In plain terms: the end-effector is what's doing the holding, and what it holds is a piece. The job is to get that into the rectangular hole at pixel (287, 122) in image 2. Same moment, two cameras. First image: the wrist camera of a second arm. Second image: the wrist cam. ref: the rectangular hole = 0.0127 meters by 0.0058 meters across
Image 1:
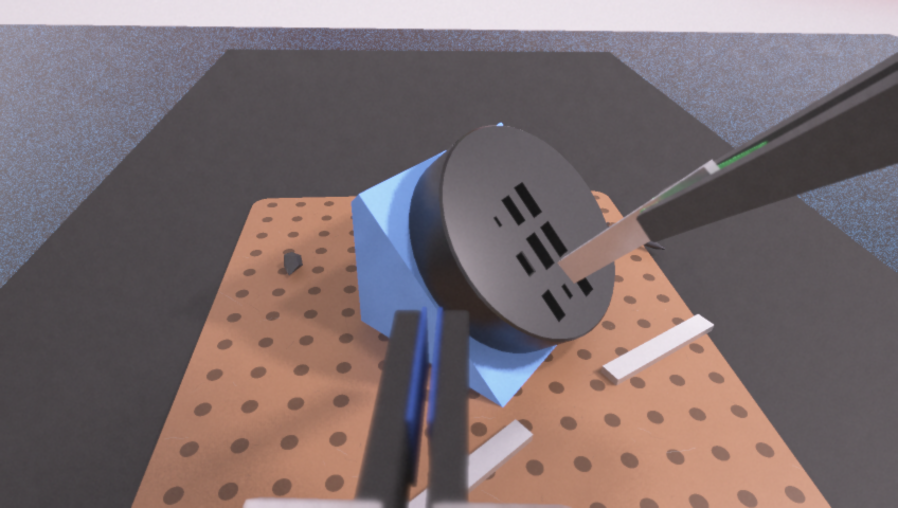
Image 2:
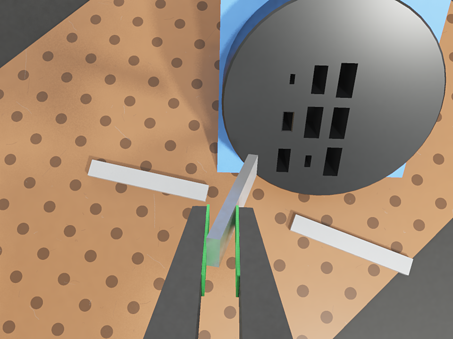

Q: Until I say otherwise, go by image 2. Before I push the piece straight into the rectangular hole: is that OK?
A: Not yet. Swing the piece's tail end 10.2° to the right and 10.6° away from the viewer, pivoting on its tip. Shift the piece 24.4 mm to the right and 2.1 mm toward the viewer. Then push it straight in.
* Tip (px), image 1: (569, 270)
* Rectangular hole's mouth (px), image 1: (525, 263)
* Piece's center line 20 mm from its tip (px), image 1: (593, 255)
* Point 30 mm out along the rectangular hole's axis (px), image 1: (565, 244)
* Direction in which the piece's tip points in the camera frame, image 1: [-0.34, 0.35, 0.87]
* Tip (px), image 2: (252, 164)
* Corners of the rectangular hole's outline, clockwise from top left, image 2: (284, 112), (293, 112), (291, 131), (282, 131)
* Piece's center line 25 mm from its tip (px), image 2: (244, 182)
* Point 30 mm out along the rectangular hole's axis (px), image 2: (293, 144)
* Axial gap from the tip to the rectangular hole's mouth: 41.8 mm
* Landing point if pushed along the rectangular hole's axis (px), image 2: (249, 131)
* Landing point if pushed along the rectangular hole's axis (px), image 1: (510, 295)
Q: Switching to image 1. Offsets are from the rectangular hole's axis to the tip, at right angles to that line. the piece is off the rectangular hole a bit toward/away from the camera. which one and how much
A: toward, 21.3 mm
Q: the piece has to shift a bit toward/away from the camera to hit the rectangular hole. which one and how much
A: away, 21.3 mm
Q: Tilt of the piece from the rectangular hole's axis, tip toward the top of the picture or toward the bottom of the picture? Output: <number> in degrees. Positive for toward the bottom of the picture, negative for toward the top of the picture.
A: +5.2
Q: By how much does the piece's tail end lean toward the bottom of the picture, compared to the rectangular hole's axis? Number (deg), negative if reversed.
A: -5.2
